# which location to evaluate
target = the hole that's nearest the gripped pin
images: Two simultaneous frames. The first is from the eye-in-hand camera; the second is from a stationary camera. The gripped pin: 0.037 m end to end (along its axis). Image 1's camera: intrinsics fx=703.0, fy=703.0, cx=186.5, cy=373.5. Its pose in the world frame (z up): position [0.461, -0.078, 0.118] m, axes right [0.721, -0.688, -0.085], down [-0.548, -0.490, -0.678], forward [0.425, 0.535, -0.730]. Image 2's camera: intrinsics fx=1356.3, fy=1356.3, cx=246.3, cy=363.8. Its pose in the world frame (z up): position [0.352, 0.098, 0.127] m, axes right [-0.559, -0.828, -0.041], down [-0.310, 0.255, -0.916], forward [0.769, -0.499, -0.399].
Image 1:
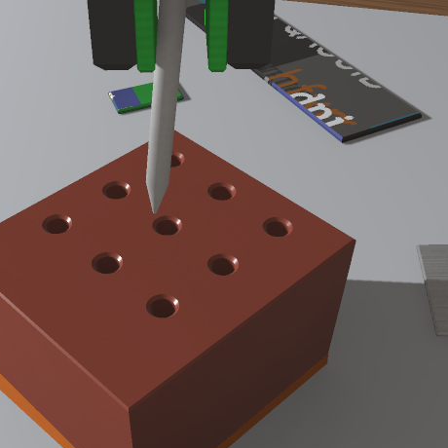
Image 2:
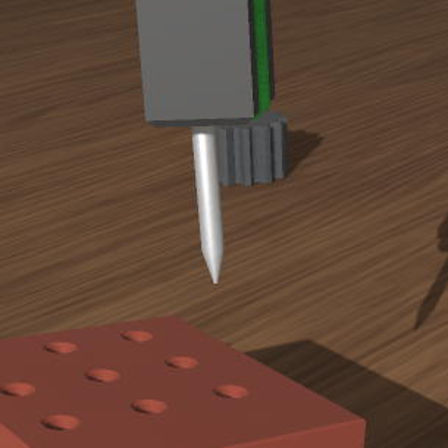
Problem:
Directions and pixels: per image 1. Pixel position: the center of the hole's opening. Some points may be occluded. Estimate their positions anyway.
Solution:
(162, 305)
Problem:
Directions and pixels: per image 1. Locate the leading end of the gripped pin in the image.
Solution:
(154, 212)
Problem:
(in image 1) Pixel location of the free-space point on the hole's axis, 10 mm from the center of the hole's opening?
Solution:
(160, 262)
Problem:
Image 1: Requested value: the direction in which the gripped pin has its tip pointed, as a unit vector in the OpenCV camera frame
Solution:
[-0.11, 0.73, 0.68]
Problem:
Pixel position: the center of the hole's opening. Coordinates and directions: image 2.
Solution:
(230, 391)
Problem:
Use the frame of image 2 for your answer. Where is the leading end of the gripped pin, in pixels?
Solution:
(215, 283)
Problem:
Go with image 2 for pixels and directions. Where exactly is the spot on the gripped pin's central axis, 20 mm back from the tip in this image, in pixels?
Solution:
(205, 151)
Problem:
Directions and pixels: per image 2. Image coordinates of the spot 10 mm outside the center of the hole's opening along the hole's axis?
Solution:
(234, 331)
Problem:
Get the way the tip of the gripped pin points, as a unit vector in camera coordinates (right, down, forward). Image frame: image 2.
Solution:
[0.08, 0.98, 0.21]
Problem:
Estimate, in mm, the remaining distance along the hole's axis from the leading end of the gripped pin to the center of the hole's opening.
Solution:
17.5 mm
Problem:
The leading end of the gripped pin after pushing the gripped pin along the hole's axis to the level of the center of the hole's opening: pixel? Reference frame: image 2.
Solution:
(209, 391)
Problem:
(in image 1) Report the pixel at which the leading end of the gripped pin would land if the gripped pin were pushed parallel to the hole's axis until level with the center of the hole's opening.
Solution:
(158, 292)
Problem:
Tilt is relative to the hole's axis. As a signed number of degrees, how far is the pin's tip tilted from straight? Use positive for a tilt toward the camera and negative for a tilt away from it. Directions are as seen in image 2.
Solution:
+8°
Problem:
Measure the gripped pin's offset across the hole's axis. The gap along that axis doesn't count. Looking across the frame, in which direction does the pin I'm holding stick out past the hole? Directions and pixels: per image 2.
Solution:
To the left.
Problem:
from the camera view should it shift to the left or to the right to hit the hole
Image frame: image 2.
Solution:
to the right
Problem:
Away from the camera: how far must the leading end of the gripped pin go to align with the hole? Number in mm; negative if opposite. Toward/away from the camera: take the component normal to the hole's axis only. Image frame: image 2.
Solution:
0.3
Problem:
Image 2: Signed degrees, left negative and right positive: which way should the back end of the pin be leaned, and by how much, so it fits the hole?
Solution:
+8°
